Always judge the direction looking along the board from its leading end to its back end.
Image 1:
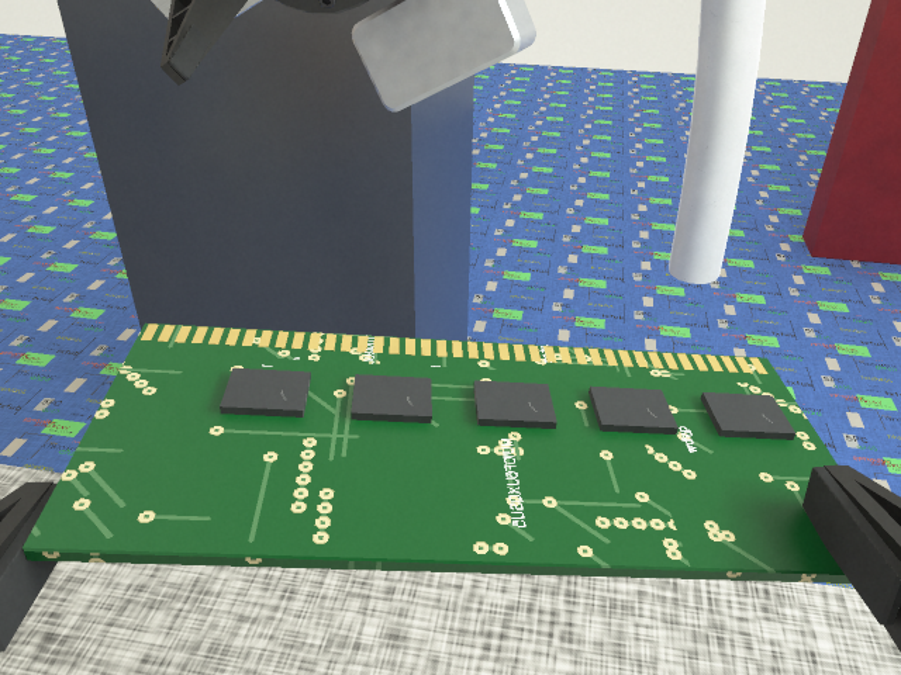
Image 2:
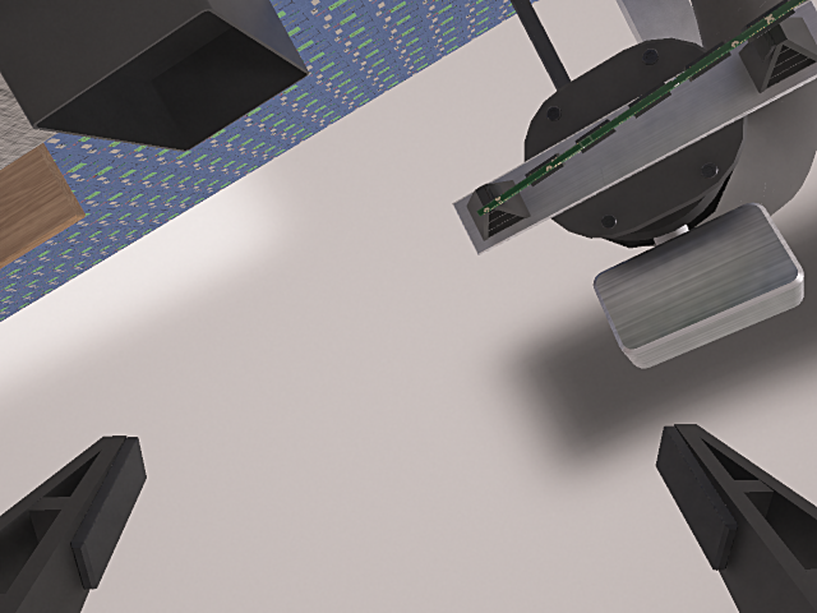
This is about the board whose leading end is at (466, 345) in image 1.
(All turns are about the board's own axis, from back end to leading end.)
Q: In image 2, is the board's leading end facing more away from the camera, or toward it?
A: Toward

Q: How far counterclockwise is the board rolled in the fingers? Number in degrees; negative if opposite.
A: 5
